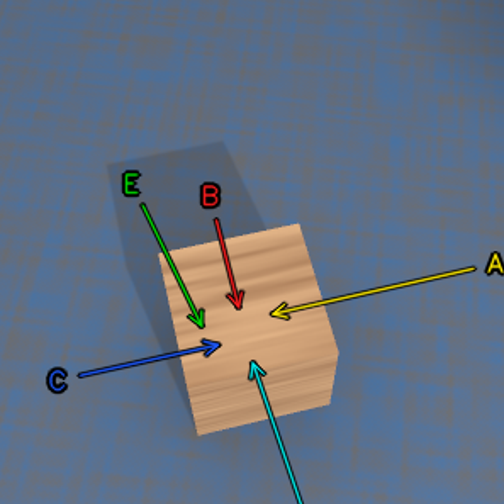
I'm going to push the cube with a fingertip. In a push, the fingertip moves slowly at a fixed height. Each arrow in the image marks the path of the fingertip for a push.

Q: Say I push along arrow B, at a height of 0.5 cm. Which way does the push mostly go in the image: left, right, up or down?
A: down

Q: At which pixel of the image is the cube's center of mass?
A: [247, 331]

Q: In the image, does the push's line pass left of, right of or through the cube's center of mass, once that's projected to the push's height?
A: Through it

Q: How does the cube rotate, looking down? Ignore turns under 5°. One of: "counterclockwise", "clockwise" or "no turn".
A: no turn
